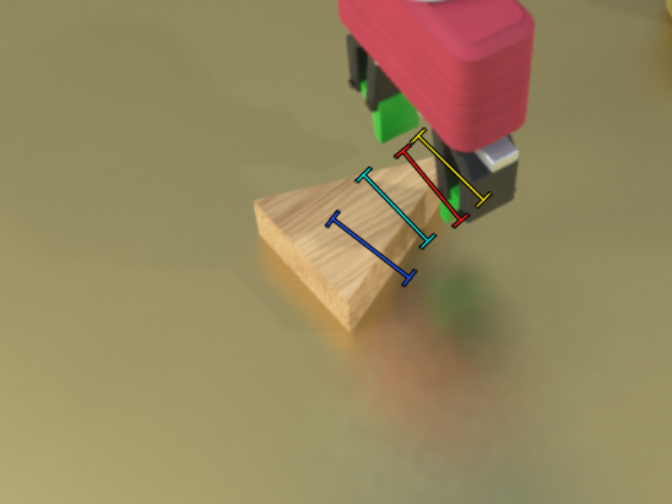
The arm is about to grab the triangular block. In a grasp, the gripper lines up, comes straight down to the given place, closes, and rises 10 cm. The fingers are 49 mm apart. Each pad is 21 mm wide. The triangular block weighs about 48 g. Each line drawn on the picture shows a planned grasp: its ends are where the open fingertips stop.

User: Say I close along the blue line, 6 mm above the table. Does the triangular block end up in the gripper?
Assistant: No
